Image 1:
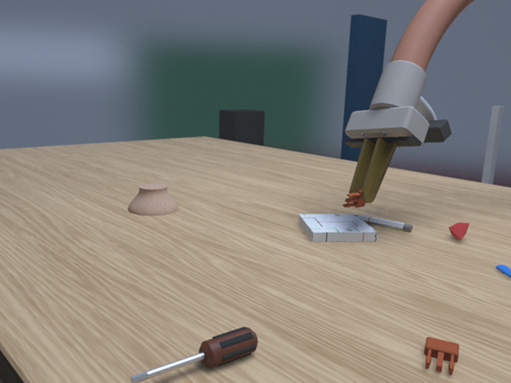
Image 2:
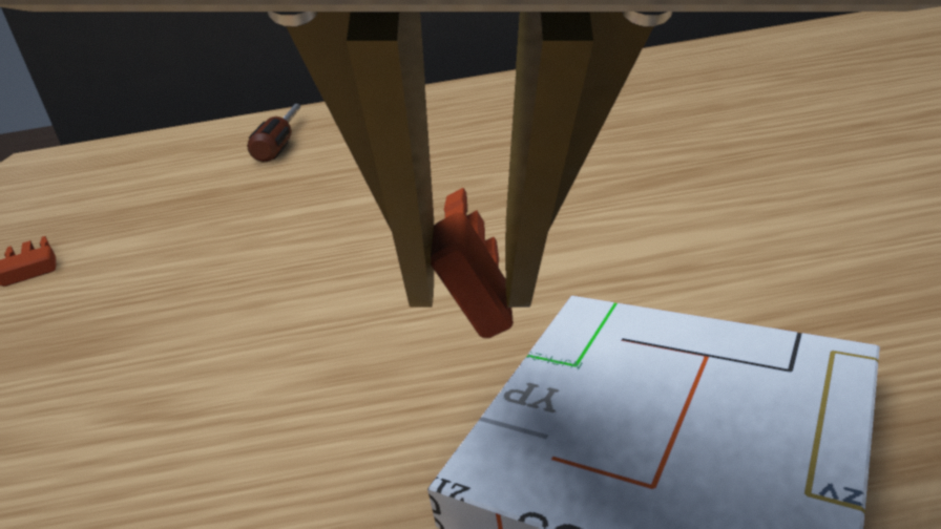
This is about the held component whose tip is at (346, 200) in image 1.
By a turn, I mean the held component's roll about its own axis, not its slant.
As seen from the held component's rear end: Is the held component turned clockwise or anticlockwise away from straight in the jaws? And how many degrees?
30° anticlockwise
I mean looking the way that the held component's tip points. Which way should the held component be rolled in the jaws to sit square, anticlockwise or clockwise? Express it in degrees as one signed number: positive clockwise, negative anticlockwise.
+30
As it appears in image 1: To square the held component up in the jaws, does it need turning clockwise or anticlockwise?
anticlockwise
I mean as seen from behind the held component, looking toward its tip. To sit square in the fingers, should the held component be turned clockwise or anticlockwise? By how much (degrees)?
30° clockwise
